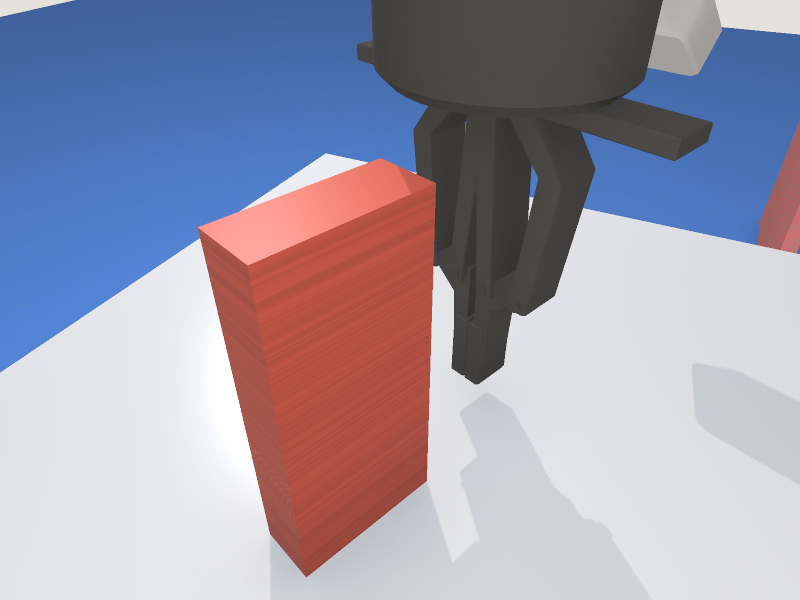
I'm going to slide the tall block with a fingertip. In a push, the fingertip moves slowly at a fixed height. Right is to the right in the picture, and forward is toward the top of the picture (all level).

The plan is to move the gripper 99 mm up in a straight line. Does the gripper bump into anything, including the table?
No
